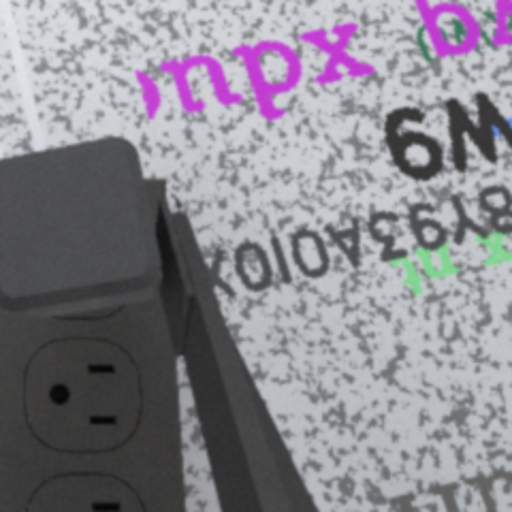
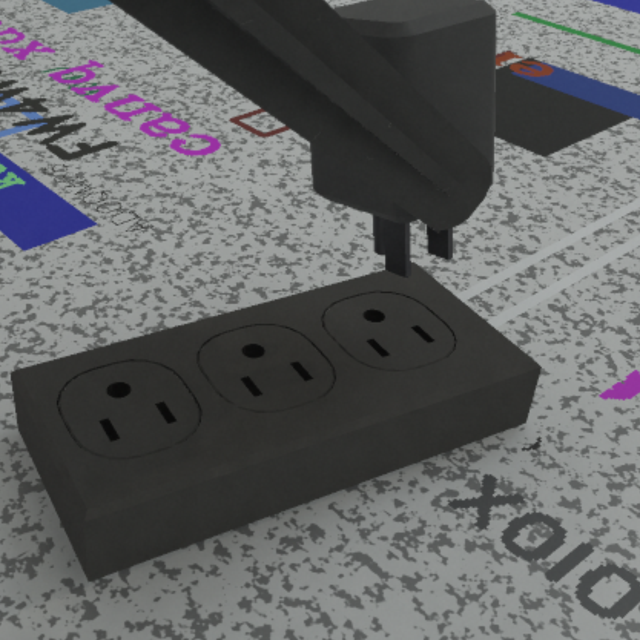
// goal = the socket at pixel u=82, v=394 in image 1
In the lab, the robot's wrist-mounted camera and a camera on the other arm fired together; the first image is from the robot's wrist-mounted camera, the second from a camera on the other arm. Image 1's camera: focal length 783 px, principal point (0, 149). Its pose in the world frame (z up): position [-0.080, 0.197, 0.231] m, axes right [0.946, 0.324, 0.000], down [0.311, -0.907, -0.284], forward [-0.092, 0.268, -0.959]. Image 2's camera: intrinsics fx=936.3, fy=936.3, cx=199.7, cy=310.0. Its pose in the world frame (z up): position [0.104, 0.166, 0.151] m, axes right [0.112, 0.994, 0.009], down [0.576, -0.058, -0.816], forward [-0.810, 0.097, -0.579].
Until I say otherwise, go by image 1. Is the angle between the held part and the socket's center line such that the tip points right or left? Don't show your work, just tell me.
right
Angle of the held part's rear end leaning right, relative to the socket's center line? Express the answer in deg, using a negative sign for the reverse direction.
-11.6
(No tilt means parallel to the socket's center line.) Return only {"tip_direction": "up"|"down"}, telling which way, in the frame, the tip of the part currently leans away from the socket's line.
{"tip_direction": "up"}
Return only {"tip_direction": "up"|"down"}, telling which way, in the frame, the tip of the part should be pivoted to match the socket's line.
{"tip_direction": "down"}
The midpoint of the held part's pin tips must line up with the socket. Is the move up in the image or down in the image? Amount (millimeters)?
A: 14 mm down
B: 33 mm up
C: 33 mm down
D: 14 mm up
C
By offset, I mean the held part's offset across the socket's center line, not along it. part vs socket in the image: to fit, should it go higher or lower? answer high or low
low
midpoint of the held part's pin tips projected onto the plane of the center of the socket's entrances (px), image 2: (391, 331)
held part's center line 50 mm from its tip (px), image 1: (66, 224)
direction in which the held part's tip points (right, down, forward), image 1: [0.20, 0.24, 0.95]
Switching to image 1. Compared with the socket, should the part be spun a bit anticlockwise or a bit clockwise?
clockwise
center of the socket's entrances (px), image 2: (265, 365)
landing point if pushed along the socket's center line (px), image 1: (83, 265)
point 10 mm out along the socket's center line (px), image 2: (267, 329)
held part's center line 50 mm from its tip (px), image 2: (396, 31)
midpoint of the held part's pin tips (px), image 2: (402, 259)
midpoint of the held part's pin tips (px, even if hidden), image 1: (91, 253)
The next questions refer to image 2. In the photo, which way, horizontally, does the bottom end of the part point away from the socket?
Right
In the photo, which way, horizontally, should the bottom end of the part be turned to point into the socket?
Left
